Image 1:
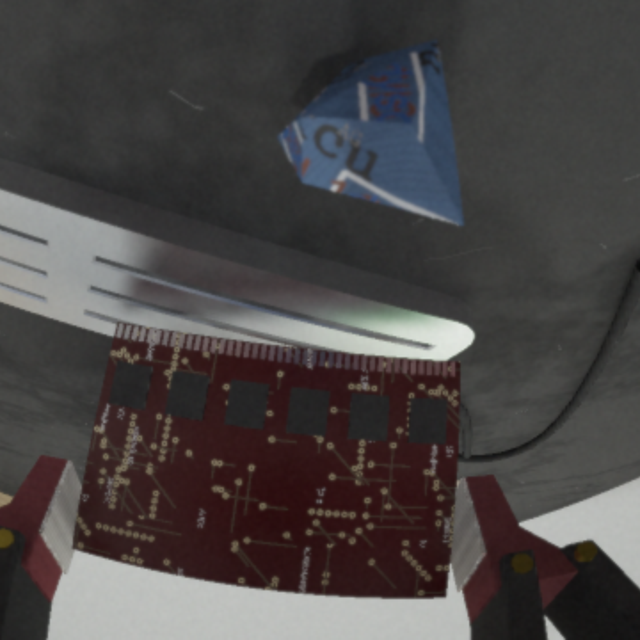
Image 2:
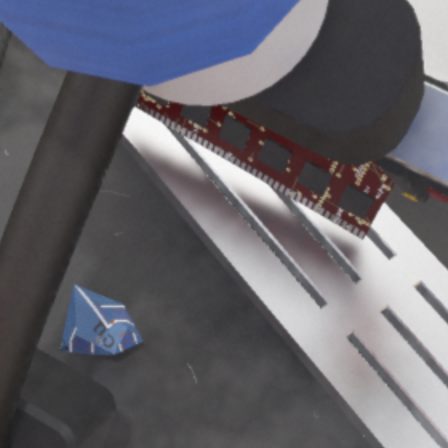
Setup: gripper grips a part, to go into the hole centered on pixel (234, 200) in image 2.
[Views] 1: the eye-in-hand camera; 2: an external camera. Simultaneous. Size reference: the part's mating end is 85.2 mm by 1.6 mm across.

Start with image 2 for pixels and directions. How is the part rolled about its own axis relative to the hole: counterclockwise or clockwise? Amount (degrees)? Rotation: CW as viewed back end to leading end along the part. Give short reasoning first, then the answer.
Across its leading end, its midline runs from [136, 106] to [358, 235]
Matched to the hole, that would run from [167, 83] to [328, 265]
So it's rolled about 22° counterclockwise
=> counterclockwise, 22°

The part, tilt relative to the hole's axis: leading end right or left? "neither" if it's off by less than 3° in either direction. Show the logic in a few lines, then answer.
Leading end at [244, 169]
20 mm back along its center line: [259, 131]
If it were straight, that would be at [251, 136]
The difference has a component of 7.2 px right
At about 3.3 px/mm, that's 7.2 / 3.3 = 2.2 mm
Its back end leans asin(2.2 / 20) = 6° that way, so its leading end points left
=> left

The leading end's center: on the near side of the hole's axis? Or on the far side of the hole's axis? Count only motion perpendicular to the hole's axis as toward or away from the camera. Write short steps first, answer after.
Image 2: leading end at [244, 169], hole at [234, 200]
Image 1: leading end at [287, 346], hole at [280, 312]
Let g be the gap along the axis, d the offset away from image 2's camera, and s the offset to the right in image 2
s ≈ 1.0 mm
In image 2 it looks 10.1 mm out along the axis: 0.49 g + 0.87 d = 10.1
In image 1 it looks 8.2 mm out along the axis: 0.88 g + 0.44 d + 0.17 s = 8.2
Solving: g = 4.6 mm, d = 9.0 mm
=> far side

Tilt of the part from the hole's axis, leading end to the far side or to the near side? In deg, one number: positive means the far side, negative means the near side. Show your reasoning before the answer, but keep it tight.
If it were straight, the part would be seen about 31° from end-on
It's seen about 39° from end-on
Its back end leans 39 - 31 = 8° to the far side, so its leading end points to the near side
=> -8
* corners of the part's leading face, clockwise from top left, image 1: [124, 322], [452, 360], [450, 362], [126, 324]
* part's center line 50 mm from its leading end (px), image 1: [259, 555]
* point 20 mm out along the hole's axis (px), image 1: [274, 394]
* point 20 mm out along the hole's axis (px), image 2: [241, 168]
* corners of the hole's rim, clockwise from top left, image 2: [153, 110], [159, 107], [325, 299], [318, 303]
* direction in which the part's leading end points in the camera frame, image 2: [-0.16, 0.66, 0.73]
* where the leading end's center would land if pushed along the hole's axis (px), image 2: [242, 176]
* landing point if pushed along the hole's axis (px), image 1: [288, 329]
